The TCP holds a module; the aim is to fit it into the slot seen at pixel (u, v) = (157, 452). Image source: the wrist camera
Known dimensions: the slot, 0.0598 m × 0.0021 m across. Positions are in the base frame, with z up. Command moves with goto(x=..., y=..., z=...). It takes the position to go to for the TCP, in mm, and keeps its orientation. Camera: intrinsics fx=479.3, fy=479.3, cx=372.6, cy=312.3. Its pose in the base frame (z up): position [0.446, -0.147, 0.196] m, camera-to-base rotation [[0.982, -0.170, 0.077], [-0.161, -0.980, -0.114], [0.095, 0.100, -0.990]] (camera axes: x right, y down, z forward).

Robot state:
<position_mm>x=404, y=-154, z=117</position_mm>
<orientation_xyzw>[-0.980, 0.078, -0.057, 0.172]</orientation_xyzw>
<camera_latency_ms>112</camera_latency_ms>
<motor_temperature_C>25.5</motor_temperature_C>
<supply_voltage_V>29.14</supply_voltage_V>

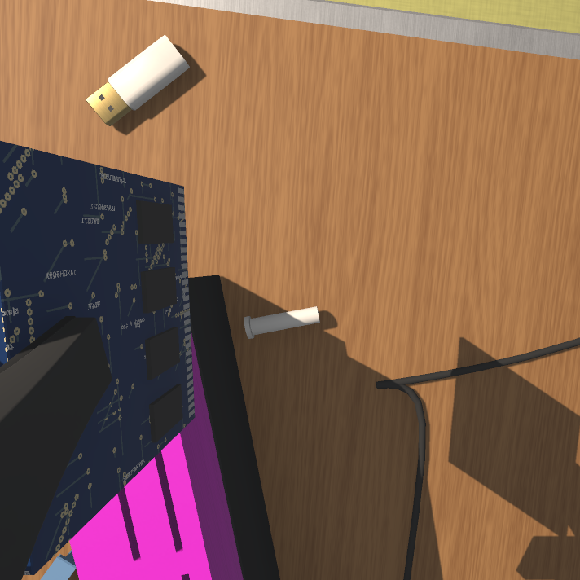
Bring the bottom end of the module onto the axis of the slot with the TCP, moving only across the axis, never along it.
goto(x=386, y=-193, z=117)
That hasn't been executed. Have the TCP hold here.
goto(x=404, y=-154, z=117)
